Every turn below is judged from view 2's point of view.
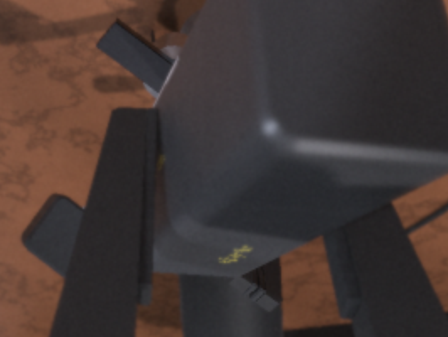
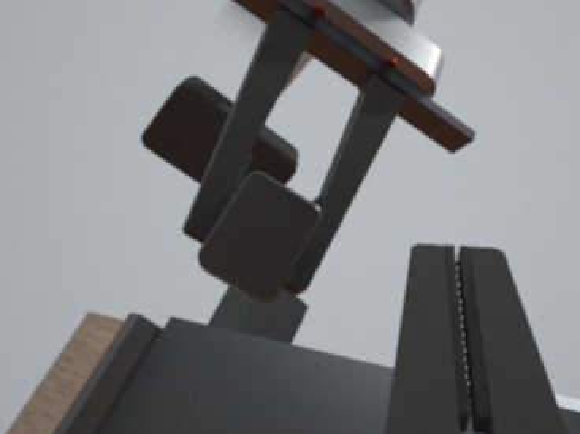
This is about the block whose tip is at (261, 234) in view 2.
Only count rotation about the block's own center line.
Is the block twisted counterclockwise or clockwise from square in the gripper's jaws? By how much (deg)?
1.9° clockwise

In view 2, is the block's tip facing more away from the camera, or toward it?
toward
